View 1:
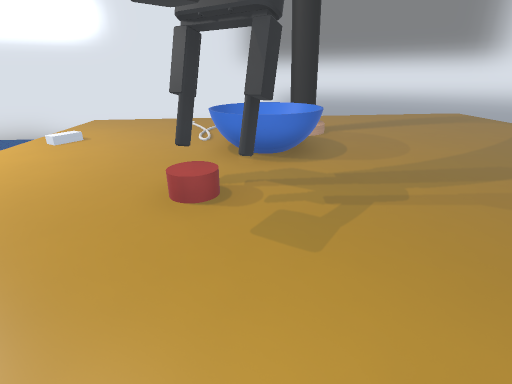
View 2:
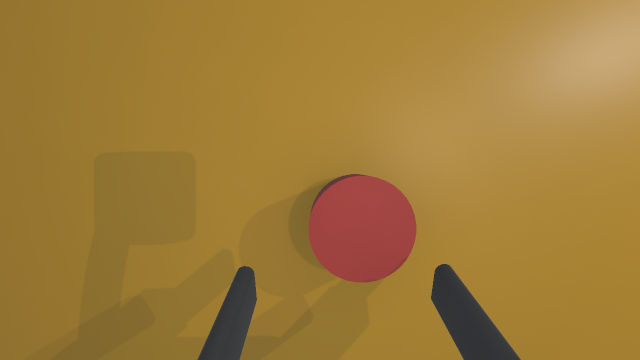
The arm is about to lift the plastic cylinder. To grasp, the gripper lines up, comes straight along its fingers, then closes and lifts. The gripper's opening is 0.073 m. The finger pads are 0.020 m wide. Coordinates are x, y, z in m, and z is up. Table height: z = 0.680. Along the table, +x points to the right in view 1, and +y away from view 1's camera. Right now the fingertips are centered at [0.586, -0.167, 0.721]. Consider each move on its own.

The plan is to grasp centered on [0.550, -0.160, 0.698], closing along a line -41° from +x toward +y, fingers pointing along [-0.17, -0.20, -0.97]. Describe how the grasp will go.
A finger hits the plastic cylinder on the way in.

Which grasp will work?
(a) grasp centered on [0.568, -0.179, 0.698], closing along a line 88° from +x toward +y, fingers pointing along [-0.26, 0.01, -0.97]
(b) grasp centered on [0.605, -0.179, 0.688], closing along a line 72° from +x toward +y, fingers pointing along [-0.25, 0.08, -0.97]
(a)

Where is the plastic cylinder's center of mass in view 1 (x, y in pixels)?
[193, 180]

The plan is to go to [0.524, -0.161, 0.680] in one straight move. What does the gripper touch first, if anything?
The plastic cylinder

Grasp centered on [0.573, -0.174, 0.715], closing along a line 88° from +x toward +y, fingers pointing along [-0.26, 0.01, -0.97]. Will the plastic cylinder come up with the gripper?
No.

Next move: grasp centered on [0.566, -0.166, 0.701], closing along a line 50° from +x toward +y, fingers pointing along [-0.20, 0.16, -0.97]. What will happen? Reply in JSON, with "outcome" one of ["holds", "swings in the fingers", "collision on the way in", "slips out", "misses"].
{"outcome": "holds"}

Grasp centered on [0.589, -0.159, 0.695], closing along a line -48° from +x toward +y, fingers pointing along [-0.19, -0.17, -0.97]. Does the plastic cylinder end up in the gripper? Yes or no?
No

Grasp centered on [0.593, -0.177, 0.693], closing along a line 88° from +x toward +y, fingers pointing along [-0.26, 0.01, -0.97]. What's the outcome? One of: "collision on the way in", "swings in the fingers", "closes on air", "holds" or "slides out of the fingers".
slides out of the fingers

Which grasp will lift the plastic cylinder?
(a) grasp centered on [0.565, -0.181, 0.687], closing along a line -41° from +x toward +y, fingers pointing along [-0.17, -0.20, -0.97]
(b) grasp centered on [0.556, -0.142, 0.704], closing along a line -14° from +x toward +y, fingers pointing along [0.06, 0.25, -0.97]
(a)

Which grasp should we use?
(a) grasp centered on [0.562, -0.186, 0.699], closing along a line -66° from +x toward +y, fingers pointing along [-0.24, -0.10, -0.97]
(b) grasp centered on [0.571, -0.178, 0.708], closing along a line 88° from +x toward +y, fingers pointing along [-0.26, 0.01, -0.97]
(a)
